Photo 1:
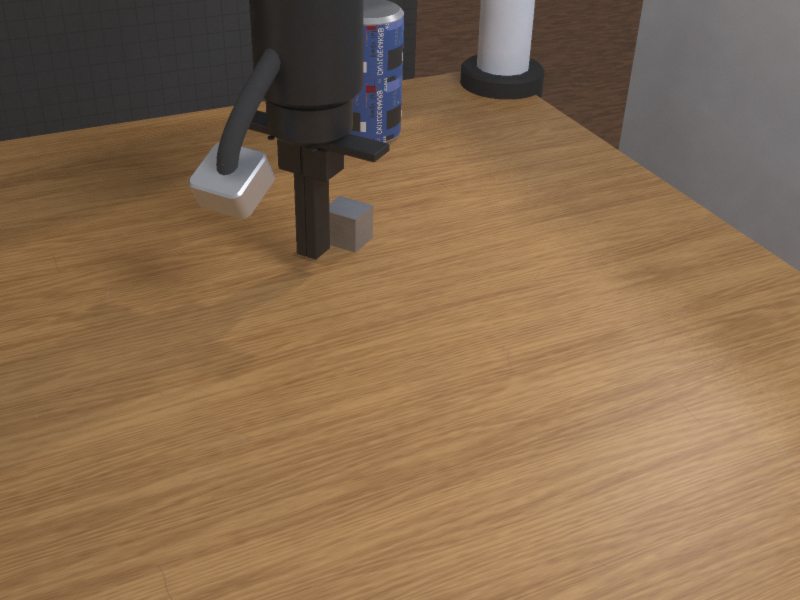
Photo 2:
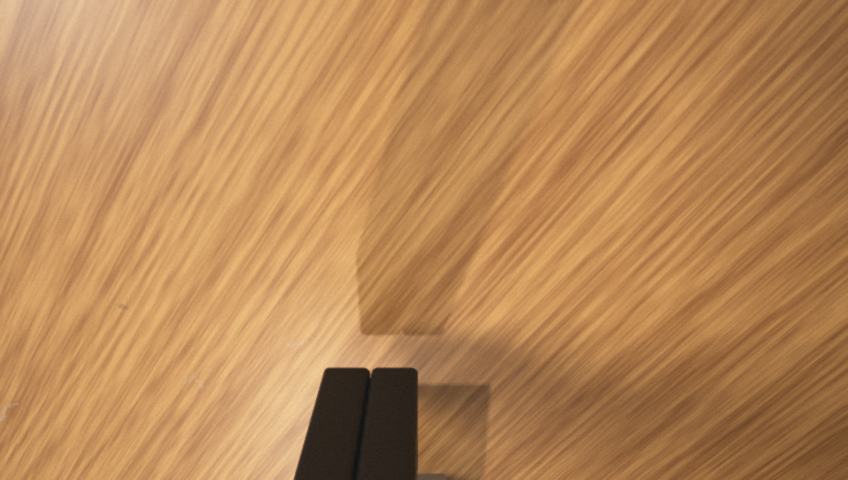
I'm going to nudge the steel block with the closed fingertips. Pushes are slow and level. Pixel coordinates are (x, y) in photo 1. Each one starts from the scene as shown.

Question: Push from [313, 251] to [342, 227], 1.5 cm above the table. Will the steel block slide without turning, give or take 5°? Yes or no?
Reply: Yes

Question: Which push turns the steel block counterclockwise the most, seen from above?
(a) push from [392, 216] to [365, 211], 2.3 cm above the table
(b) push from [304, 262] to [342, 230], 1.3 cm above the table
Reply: (a)

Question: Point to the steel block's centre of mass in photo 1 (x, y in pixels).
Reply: [347, 224]

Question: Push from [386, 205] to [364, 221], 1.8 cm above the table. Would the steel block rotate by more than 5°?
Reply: Yes

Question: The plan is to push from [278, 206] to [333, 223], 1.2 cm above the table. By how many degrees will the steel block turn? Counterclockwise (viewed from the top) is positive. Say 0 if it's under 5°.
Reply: 0

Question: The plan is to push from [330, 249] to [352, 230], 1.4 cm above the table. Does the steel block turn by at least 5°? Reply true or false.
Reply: true

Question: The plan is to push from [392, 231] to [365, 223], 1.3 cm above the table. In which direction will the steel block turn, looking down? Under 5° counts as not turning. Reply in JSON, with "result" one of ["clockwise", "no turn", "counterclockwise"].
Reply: {"result": "counterclockwise"}

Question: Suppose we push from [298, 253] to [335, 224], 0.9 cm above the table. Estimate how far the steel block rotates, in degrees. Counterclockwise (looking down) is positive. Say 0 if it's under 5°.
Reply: -52
